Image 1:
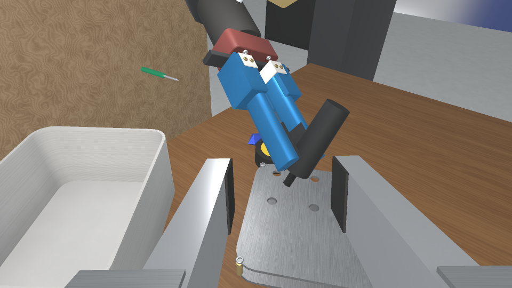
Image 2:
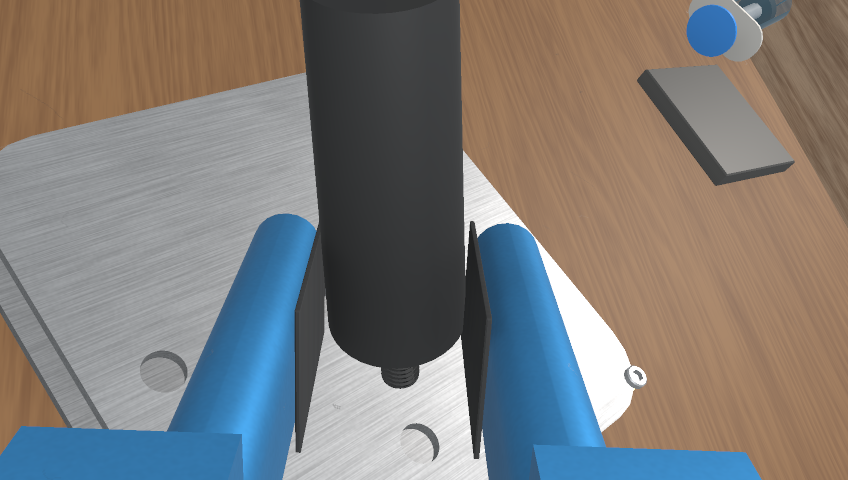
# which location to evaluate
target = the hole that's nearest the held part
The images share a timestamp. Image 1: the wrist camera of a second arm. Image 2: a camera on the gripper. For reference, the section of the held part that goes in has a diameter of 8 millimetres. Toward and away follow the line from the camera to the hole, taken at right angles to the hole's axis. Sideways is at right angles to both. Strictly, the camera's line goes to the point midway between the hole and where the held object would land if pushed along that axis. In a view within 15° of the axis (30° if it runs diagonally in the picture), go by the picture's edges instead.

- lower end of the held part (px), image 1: (286, 184)
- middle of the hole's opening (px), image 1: (272, 200)
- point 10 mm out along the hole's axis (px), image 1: (272, 193)
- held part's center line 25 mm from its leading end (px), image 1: (300, 163)
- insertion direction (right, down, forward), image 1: [-0.03, 0.80, 0.59]
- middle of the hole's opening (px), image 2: (419, 443)
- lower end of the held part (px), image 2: (400, 374)
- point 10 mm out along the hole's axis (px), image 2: (439, 424)
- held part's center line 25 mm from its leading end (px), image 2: (395, 290)
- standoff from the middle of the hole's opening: 18.6 mm
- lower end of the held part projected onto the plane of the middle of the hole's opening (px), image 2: (367, 413)
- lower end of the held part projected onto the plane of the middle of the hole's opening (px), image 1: (284, 197)
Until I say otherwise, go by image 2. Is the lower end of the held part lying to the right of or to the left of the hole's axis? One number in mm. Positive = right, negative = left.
-13.0
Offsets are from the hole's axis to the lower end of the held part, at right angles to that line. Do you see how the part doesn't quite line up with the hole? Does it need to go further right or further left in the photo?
It needs to go further right.
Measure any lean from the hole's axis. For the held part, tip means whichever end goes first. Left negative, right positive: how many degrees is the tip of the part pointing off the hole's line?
25°
